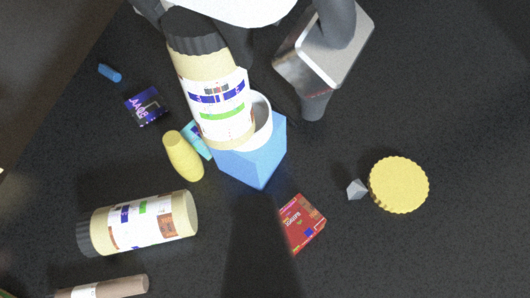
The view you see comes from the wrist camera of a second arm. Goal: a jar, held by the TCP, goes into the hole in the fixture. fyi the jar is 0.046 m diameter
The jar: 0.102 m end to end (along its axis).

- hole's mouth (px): (242, 112)
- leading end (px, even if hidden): (228, 129)
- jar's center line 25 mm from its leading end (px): (222, 108)
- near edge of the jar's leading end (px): (233, 148)
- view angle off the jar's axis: 42°
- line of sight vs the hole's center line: 34°
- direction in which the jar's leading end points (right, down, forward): [0.07, 0.60, 0.80]
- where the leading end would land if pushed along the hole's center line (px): (229, 132)
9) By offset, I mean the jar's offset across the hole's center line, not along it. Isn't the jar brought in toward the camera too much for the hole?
Yes
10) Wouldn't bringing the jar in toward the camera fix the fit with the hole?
No
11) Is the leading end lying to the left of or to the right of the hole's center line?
left
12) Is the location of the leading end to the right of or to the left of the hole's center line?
left
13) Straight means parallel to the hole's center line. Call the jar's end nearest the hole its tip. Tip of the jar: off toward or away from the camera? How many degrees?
Toward, 10°
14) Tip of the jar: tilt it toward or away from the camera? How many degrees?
Away, 10°
